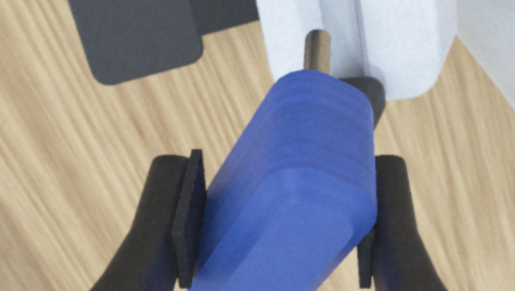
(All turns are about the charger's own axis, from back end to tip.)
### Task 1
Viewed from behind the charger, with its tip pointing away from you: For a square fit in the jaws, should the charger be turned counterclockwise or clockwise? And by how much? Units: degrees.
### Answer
Counterclockwise, 29 deg
